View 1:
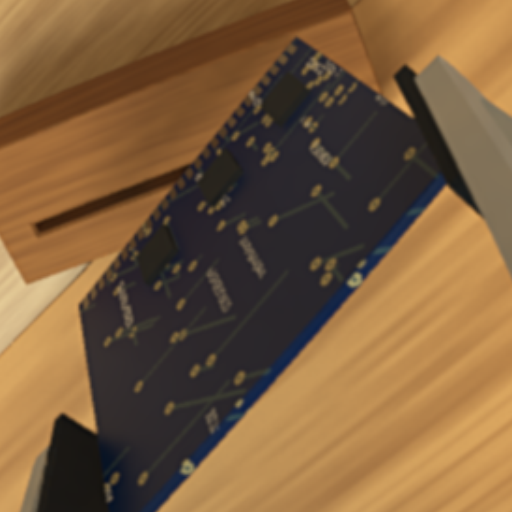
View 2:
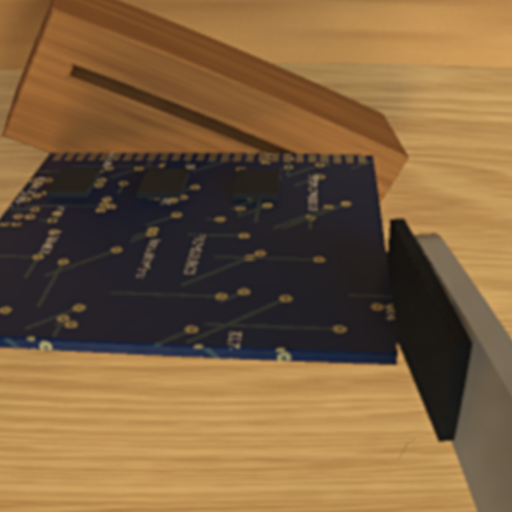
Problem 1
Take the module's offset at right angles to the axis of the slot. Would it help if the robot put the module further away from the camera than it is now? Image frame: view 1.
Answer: Yes
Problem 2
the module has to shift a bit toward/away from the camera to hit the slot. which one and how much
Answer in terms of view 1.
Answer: away, 2.8 mm
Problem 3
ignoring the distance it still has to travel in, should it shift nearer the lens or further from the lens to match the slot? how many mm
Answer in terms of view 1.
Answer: further from the lens, 2.8 mm
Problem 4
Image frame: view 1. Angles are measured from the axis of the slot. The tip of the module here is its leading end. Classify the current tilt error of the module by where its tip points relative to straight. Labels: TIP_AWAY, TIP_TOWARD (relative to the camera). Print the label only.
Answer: TIP_AWAY
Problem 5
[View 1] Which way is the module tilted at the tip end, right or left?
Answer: Left
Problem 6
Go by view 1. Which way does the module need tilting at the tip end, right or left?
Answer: Right
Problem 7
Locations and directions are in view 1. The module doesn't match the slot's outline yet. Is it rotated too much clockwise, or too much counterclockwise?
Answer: It's rotated too much counterclockwise.
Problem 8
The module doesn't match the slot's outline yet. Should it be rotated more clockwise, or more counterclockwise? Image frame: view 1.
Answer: It should be rotated more clockwise.
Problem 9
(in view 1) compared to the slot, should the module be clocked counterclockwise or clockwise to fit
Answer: clockwise
